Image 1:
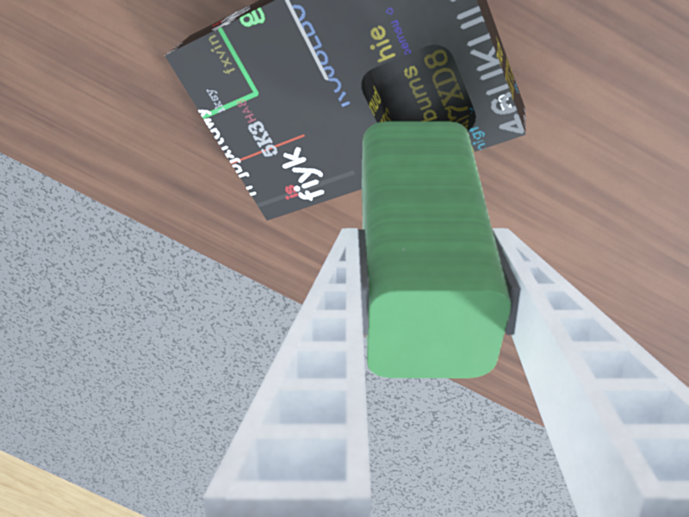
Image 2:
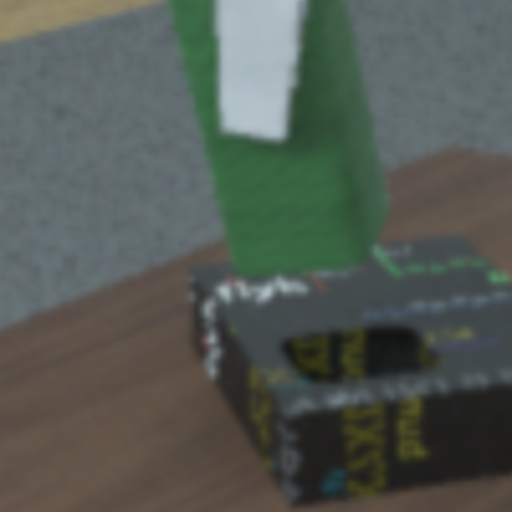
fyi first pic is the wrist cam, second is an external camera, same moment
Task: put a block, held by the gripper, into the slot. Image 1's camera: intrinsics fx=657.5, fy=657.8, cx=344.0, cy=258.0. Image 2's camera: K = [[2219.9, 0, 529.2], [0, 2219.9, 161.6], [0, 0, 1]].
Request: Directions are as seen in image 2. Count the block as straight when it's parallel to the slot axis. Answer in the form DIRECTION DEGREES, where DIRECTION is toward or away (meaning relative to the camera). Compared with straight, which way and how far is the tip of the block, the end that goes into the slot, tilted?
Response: away 10.4

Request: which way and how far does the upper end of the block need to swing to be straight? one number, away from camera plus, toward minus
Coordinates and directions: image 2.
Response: +10.4°

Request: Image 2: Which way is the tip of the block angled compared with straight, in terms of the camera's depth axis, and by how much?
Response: Away from the camera, 10.4°

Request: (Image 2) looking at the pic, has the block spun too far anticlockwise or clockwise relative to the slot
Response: clockwise

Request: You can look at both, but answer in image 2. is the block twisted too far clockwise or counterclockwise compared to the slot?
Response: clockwise

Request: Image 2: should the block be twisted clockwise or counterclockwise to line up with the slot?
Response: counterclockwise

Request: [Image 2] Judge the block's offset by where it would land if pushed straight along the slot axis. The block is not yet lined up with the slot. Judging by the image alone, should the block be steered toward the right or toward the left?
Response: Toward the right

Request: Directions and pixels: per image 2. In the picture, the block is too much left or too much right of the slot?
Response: Too much left

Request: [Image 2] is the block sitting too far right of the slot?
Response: no

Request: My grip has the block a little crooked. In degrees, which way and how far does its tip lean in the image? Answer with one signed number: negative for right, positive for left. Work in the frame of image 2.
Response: -9.2°

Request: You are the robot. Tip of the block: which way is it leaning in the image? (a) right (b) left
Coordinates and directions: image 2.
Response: a
